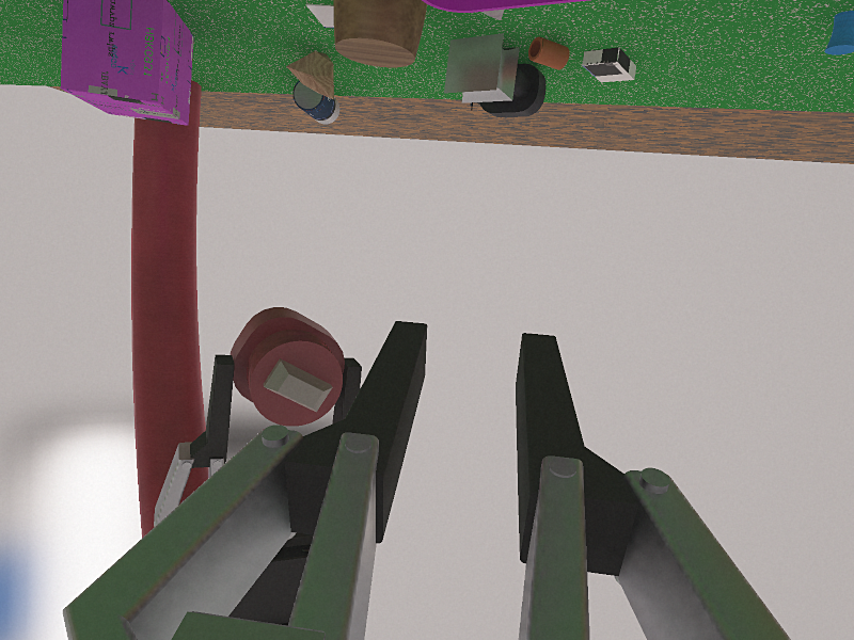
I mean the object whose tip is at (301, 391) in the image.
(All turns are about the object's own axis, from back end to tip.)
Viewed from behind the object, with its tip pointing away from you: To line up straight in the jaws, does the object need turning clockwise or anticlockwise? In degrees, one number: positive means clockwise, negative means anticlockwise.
26

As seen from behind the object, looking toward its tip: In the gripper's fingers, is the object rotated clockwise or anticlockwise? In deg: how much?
anticlockwise, 26°
